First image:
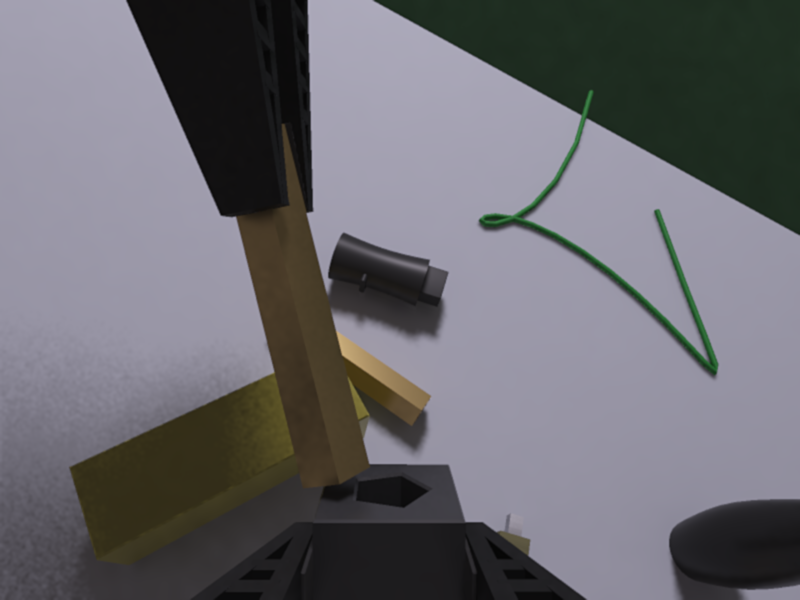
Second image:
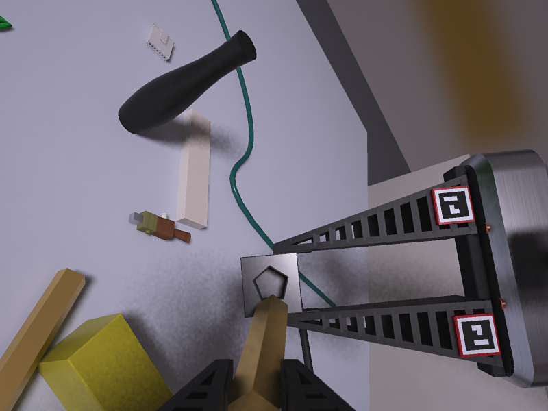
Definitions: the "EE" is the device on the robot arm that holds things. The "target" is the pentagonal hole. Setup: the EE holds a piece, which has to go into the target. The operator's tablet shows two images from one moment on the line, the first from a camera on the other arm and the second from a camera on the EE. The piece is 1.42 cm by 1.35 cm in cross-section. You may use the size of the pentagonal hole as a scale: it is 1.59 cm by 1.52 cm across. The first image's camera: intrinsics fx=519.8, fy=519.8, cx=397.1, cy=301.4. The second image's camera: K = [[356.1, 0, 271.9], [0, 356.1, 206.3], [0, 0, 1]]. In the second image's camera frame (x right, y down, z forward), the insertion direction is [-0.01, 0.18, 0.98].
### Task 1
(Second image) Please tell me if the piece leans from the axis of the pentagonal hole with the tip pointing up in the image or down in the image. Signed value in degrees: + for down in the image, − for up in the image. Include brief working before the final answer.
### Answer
Tip at (272,309)
50 mm back along its center line: (261,367)
If it were straight, that would be at (273,325)
The difference has a component of 42.6 px down in the image
At about 3.3 px/mm, that's 42.6 / 3.3 = 12.9 mm
Its back end leans asin(12.9 / 50) = 15° that way, so its tip points up in the image
Final answer: -15

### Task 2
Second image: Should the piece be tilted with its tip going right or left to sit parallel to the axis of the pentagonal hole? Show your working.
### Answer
Tip at (272,309)
50 mm back along its center line: (261,367)
If it were straight, that would be at (273,325)
The difference has a component of 11.9 px left
At about 3.12 px/mm, that's 11.9 / 3.12 = 3.8 mm
Its back end leans asin(3.8 / 50) = 4° that way, so its tip points right
Final answer: Left

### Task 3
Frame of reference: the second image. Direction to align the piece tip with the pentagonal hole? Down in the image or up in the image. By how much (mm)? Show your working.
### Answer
Tip at (272,309), pentagonal hole at (271,284)
Gap along the axis ≈ 2.8 mm
Pushed straight in, it lands at (272,309)
Its miss has a component of 24.6 px down in the image
Scale that way ≈ 2.19 px/mm
Offset = 24.6 / 2.19 = 11.2 mm
Final answer: 11.2 mm up

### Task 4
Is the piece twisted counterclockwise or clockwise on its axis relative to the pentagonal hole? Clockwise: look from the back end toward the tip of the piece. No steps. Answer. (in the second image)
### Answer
Clockwise
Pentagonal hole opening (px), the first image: (389,488)
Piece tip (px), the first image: (336,474)
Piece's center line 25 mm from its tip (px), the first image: (307,358)
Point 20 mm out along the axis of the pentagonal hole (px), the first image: (390,394)
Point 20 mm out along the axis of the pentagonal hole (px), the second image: (271,286)
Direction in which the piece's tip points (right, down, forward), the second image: [0.07, -0.08, 0.99]
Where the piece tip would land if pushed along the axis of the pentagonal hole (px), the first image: (336,487)
